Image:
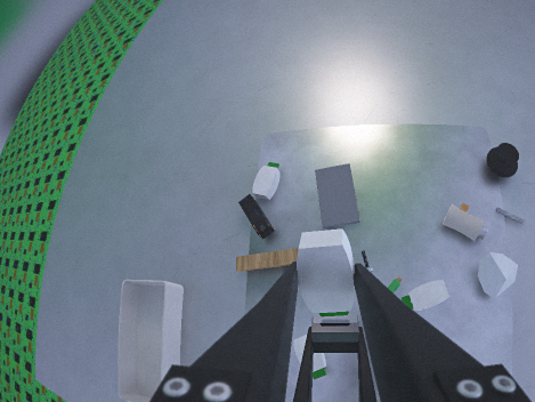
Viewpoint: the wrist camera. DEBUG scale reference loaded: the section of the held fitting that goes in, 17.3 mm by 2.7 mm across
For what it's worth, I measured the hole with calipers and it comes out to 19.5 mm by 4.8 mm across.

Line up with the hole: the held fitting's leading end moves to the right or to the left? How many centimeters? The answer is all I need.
right, 0.04 cm
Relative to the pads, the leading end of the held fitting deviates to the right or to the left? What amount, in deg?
right, 10.0°
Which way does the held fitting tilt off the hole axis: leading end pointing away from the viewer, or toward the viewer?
toward
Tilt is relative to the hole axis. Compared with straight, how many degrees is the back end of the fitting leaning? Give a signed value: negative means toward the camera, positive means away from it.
+2.7°
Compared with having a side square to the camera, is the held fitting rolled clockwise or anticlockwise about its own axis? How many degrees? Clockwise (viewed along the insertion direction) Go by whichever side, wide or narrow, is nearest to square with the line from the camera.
clockwise, 8.8°
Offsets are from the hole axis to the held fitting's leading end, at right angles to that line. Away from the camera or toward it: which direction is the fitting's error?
Toward the camera.
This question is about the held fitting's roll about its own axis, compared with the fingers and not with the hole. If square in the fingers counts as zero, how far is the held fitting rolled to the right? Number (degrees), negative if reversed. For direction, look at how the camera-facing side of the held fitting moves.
-3.8
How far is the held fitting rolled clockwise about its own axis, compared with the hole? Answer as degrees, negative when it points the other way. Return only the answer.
1.1
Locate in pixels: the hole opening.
(335, 322)
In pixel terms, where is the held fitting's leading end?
(334, 314)
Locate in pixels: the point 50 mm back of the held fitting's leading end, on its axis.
(322, 243)
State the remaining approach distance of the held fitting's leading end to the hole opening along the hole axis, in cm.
2.38 cm
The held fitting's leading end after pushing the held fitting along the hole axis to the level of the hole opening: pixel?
(334, 338)
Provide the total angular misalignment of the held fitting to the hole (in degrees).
6.3°
